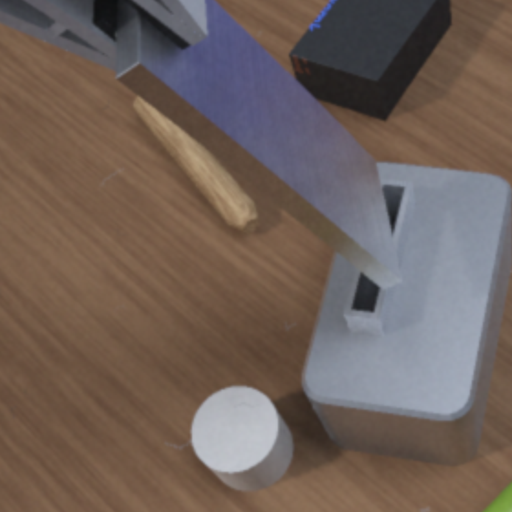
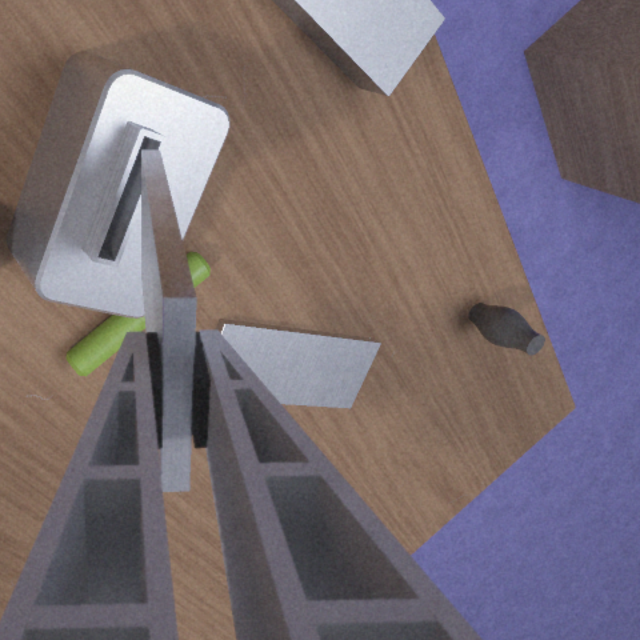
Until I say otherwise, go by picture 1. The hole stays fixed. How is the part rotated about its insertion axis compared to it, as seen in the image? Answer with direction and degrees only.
counterclockwise 23 degrees

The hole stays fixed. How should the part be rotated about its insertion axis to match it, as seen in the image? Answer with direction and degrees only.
clockwise 23 degrees

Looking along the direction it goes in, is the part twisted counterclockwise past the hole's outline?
Yes.

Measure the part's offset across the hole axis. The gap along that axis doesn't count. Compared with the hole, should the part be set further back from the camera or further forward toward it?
Further back

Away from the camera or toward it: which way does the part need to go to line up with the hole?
away

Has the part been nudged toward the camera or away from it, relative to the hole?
Toward it

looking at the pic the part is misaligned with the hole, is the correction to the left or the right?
to the left

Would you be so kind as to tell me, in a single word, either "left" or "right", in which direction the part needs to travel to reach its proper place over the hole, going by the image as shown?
left

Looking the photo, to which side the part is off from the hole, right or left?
Right

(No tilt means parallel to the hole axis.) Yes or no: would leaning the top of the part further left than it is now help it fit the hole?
no
